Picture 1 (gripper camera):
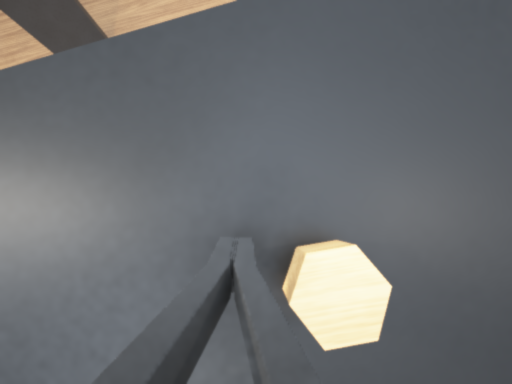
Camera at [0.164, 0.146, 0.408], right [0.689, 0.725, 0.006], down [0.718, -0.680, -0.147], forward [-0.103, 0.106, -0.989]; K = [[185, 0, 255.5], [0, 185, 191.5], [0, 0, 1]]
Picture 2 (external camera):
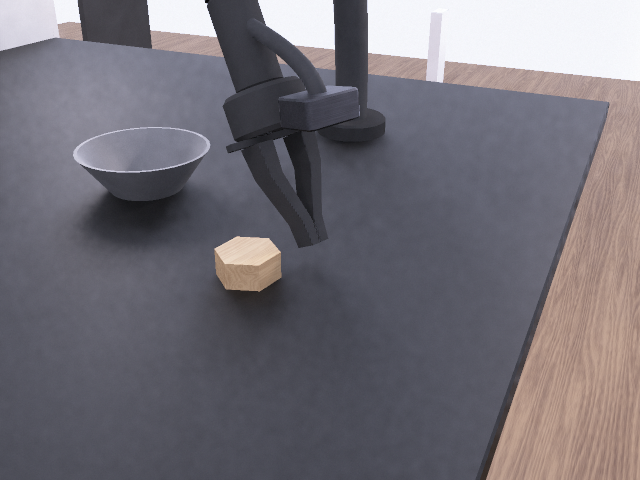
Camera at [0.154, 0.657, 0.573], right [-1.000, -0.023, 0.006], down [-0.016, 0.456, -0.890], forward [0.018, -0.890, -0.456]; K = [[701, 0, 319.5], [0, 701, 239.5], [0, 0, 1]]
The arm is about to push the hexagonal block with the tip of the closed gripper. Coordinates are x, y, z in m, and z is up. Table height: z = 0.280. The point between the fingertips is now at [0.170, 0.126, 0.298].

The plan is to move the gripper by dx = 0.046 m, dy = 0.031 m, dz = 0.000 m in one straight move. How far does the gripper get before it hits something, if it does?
About 0.022 m

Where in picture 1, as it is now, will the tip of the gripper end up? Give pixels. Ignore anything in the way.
[332, 274]

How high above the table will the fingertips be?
0.018 m

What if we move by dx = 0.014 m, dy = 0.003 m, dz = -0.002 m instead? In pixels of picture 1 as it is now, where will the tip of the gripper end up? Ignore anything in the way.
[257, 265]

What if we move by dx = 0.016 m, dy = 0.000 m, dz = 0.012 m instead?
[256, 281]
